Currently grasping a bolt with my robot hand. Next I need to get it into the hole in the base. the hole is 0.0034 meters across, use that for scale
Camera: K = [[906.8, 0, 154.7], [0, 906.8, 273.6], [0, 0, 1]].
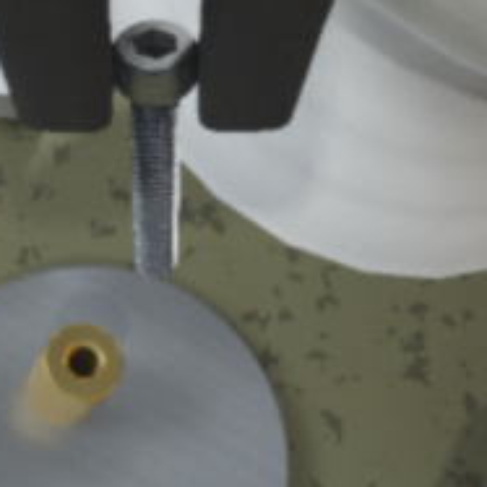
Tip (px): [155, 262]
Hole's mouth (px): [84, 360]
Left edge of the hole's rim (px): [68, 359]
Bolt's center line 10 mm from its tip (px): [155, 164]
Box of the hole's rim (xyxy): [68, 344, 100, 376]
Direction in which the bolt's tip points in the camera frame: [0.00, 0.59, 0.81]
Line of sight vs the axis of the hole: 19°
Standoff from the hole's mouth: 33.2 mm
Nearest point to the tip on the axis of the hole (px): [171, 239]
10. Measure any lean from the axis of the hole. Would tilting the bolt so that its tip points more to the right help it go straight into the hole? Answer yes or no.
no
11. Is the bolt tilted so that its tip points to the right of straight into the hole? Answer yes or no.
yes
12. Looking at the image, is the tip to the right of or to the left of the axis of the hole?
Left
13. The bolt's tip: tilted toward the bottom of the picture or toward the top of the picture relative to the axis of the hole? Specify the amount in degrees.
15° down
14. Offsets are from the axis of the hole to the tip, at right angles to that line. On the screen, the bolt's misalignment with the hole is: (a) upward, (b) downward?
(b) downward
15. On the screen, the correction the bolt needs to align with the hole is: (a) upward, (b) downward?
(a) upward
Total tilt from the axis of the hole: 21°
